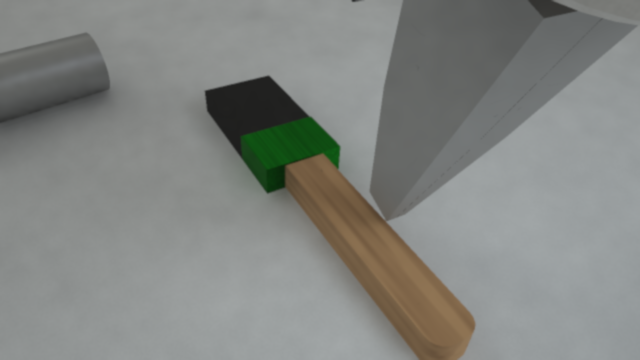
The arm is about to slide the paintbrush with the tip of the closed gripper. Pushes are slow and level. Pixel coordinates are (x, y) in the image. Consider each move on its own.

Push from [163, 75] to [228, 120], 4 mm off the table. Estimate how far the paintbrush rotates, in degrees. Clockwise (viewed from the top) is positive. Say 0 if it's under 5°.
0

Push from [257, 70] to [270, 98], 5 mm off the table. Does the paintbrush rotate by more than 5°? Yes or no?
No

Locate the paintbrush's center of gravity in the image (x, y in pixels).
[305, 171]

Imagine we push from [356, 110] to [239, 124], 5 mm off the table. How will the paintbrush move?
It slides, and turns counterclockwise by about 20° (seen from above).

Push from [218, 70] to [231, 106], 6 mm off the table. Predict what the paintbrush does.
It slides along with almost no turn.
